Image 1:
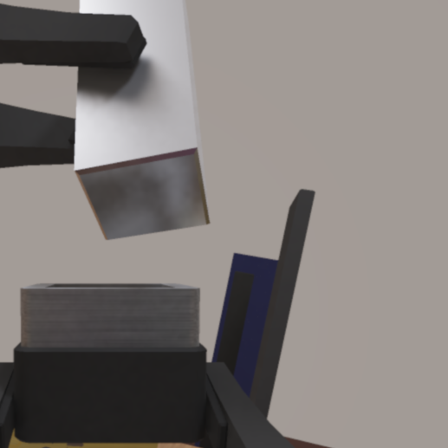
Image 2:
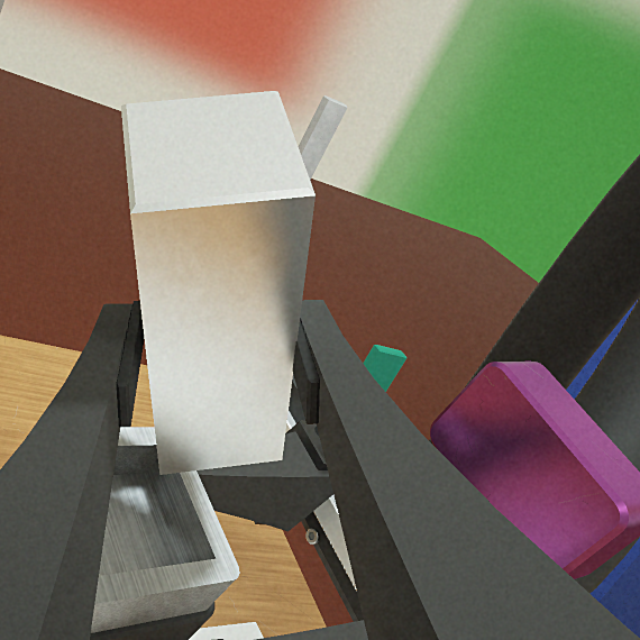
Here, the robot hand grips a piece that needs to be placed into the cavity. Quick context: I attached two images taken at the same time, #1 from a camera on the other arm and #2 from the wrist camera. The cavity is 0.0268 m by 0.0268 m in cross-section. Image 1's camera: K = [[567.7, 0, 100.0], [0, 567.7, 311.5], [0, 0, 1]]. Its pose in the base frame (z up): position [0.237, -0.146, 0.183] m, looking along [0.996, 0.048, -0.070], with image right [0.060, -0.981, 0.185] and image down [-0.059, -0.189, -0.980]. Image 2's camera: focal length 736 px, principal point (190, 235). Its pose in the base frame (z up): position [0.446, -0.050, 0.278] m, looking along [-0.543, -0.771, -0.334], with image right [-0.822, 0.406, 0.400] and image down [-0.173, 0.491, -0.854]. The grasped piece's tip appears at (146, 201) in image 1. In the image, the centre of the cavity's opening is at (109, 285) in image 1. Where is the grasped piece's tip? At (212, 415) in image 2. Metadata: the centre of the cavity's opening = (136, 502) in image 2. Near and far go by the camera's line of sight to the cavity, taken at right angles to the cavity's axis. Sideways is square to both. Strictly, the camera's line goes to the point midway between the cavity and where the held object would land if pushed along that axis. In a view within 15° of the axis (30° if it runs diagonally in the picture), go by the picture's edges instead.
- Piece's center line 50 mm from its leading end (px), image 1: (139, 41)
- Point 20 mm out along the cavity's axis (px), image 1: (109, 196)
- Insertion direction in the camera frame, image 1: [0.00, 1.00, 0.08]
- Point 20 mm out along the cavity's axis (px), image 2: (185, 440)
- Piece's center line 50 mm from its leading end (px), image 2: (211, 243)
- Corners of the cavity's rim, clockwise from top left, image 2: (58, 447), (167, 444), (216, 558), (97, 576)
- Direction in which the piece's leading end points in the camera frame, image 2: [0.02, 0.71, 0.70]
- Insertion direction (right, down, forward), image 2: [-0.48, 0.75, 0.46]
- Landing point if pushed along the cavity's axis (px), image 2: (172, 467)
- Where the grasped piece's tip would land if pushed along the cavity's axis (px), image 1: (145, 287)
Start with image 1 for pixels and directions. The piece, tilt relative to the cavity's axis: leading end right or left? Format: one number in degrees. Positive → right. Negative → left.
1.1
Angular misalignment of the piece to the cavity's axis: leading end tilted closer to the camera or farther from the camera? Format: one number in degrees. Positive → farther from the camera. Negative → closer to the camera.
-32.7
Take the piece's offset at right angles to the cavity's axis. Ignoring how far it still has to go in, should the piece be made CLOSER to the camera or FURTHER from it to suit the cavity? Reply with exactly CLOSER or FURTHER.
FURTHER
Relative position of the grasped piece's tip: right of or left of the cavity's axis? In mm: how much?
Right, 8.0 mm
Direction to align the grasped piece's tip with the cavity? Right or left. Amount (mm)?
Left, 8.0 mm
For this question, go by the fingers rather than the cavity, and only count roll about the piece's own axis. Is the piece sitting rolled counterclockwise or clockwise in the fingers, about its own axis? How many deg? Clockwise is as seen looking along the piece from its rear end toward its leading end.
Counterclockwise, 6.4°
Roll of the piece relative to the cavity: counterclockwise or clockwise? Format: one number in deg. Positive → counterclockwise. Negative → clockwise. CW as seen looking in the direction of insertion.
-15.3
